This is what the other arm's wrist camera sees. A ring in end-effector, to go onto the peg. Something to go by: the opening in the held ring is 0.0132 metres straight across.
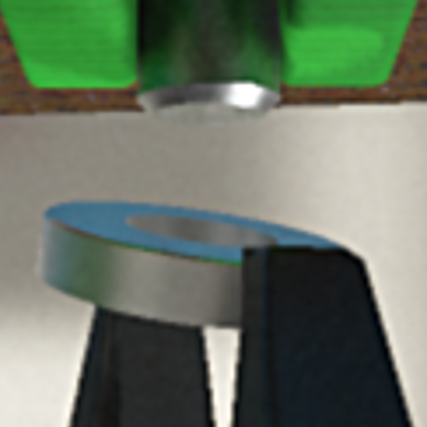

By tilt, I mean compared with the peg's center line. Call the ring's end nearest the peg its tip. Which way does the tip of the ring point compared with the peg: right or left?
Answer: Right
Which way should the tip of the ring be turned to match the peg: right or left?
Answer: Left
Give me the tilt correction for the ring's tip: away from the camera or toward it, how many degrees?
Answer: Away from the camera, 15°
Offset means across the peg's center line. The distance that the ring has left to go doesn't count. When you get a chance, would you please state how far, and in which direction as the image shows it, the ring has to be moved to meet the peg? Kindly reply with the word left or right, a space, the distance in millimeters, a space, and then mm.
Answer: right 0.8 mm
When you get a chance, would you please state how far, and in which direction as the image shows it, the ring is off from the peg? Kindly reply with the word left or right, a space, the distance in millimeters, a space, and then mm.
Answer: left 0.8 mm
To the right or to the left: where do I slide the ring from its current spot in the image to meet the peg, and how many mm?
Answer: To the right, 0.8 mm
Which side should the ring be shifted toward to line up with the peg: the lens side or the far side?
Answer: the far side
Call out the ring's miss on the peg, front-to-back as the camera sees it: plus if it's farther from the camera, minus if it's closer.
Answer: -3.8 mm
